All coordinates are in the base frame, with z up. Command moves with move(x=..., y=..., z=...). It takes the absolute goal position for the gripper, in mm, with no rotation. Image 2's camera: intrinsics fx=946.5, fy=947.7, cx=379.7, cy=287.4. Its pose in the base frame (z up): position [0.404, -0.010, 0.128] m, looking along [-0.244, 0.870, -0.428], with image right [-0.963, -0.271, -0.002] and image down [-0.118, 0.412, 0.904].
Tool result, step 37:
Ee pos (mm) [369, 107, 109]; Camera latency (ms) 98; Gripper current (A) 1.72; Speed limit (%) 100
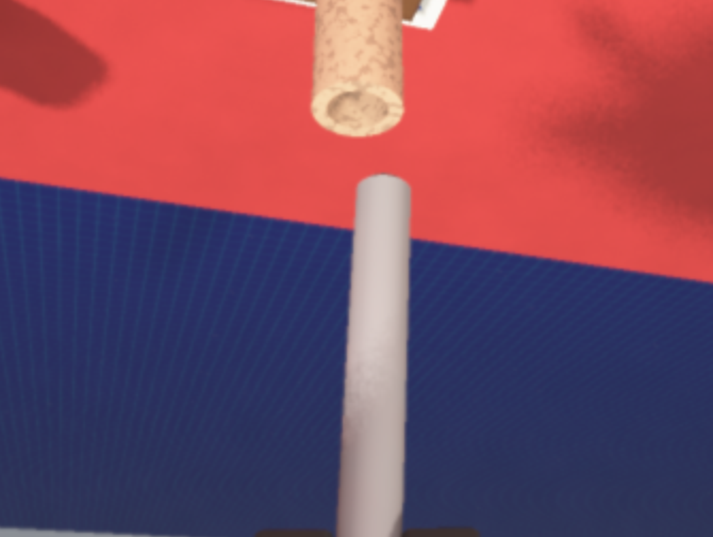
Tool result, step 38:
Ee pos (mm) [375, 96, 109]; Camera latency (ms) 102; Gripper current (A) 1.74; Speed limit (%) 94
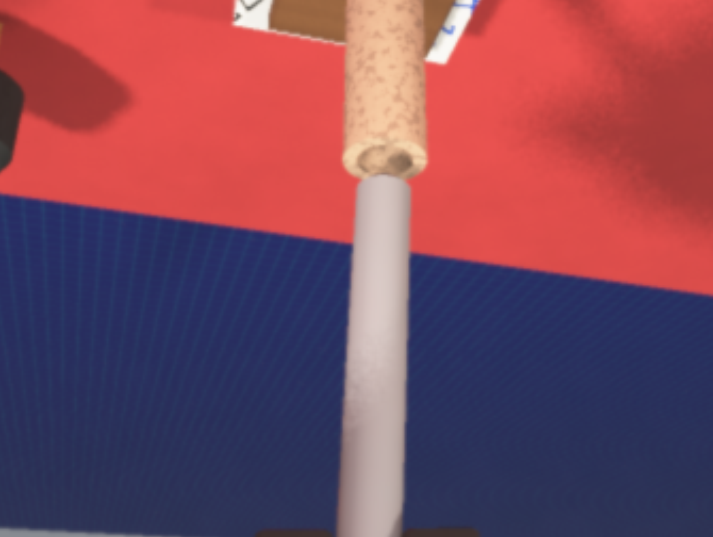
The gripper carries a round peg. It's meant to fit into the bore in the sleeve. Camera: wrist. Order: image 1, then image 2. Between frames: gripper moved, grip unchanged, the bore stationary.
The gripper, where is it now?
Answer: [375, 96, 109]
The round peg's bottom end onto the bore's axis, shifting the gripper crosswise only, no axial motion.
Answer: move(x=375, y=95, z=109)
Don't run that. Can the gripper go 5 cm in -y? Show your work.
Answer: Now at [375, 96, 109]
Move by [0, -50, 0]
x: 375 + 0 = 375
y: 96 - 50 = 46
z: 109 + 0 = 109
Answer: move(x=375, y=46, z=109)
